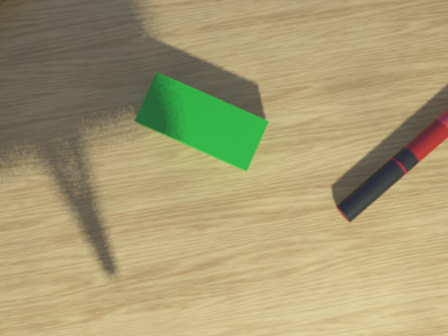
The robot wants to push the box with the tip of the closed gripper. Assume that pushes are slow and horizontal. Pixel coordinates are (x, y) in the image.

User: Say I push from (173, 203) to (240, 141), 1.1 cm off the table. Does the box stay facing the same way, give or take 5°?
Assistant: No
